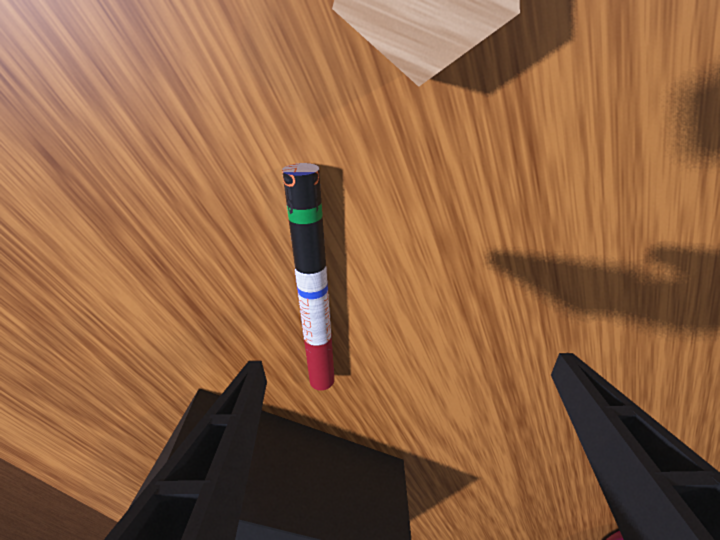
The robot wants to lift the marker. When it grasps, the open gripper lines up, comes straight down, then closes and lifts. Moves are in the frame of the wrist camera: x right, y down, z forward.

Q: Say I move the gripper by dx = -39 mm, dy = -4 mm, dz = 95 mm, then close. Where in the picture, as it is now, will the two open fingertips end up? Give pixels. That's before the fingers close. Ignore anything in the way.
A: [236, 313] and [380, 309]

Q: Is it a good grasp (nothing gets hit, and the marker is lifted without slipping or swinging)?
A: No.
